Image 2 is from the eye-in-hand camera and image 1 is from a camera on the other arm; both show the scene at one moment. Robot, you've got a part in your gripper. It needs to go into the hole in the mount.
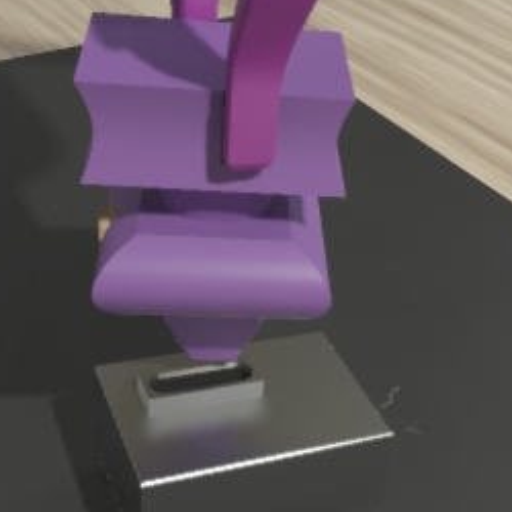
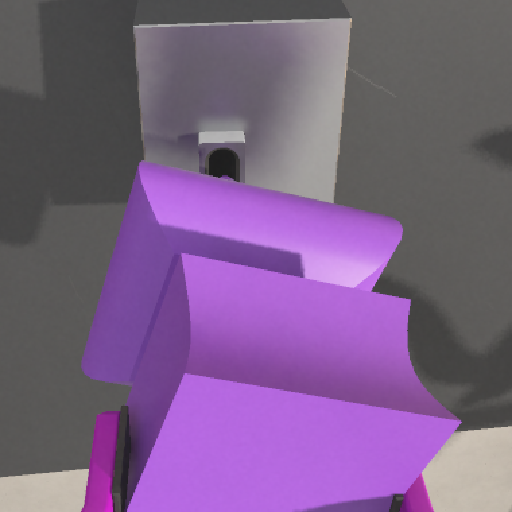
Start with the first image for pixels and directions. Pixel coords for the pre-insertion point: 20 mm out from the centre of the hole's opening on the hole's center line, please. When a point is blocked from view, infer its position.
(203, 316)

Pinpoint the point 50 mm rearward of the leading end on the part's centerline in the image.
(216, 195)

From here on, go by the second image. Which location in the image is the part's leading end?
(218, 196)

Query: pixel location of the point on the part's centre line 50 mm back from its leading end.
(235, 342)

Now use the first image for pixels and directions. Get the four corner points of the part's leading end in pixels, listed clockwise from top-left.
(188, 353), (236, 354), (236, 360), (188, 359)

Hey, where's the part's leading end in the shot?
(212, 357)

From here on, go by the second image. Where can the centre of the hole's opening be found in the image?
(222, 195)

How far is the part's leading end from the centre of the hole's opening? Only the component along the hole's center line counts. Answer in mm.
5.3 mm

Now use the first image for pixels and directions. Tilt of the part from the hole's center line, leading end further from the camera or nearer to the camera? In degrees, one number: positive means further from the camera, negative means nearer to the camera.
+2

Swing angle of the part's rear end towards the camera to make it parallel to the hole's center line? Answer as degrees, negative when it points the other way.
-2

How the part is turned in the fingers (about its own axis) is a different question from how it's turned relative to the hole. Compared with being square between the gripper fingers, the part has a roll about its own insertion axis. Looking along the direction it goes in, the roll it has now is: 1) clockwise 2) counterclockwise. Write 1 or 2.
1

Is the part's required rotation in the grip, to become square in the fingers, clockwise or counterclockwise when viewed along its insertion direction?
Counterclockwise

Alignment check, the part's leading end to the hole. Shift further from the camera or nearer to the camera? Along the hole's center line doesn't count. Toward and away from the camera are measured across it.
nearer

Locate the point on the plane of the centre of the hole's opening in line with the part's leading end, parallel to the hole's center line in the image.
(212, 372)

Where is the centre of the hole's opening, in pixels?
(201, 377)

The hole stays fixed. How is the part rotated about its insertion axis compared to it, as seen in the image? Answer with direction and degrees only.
clockwise 18 degrees

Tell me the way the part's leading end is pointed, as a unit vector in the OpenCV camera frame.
[-0.14, 0.78, 0.61]

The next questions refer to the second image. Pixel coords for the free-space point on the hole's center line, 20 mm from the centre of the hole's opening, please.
(225, 241)

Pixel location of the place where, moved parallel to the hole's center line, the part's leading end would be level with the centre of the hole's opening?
(217, 184)

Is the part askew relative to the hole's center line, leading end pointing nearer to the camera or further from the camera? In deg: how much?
nearer, 1 degree
